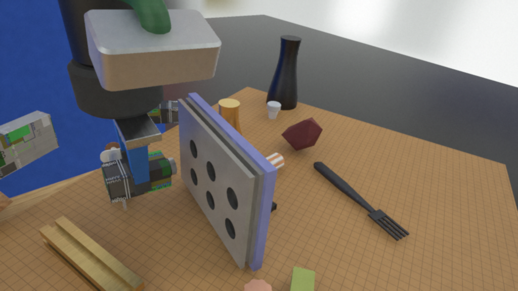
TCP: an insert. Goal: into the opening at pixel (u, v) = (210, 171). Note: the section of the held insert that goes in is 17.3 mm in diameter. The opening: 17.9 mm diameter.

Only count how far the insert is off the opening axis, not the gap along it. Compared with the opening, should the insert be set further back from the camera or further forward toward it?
Further forward
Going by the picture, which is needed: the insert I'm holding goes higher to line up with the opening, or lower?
lower
